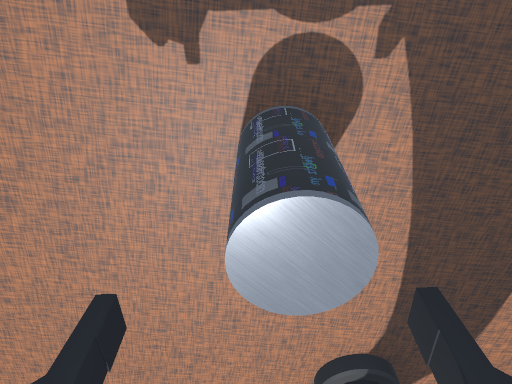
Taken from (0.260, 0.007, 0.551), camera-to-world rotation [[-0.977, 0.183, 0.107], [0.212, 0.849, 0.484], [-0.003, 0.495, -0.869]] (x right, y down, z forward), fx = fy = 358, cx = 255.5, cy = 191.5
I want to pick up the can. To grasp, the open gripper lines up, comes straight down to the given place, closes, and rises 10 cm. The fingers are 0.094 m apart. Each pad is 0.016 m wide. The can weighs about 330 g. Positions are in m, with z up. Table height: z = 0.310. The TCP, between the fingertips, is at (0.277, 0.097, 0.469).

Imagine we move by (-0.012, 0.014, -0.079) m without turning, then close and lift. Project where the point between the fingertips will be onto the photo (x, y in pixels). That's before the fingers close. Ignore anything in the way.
(289, 208)

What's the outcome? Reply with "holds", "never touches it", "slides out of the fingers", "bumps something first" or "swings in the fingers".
holds

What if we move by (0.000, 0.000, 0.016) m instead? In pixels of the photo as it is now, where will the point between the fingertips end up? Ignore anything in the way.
(266, 351)

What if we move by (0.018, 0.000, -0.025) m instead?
(220, 266)
